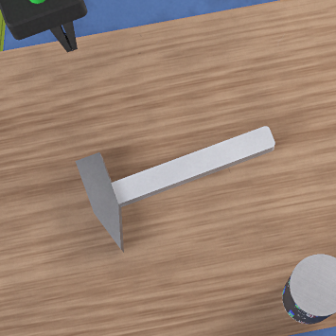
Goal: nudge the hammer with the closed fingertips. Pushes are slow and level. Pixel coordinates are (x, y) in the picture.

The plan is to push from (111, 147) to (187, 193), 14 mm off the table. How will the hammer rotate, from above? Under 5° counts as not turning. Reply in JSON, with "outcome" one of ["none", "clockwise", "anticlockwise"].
{"outcome": "clockwise"}

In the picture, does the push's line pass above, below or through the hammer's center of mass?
Above it

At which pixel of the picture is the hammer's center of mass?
(111, 192)

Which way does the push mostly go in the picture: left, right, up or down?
right
